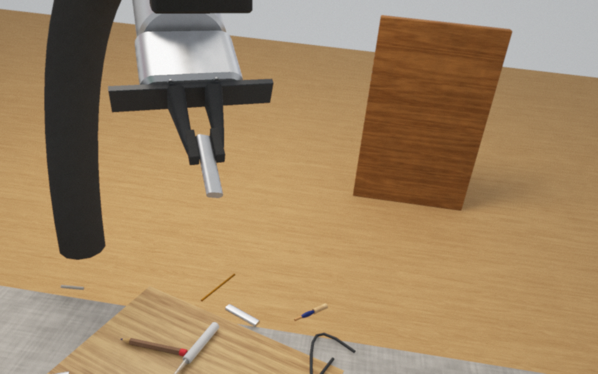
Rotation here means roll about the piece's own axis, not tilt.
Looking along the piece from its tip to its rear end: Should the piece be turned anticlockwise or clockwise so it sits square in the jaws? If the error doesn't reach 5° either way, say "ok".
anticlockwise

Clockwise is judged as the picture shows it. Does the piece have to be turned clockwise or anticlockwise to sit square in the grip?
anticlockwise

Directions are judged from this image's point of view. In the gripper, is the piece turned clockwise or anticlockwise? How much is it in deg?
18.3° clockwise
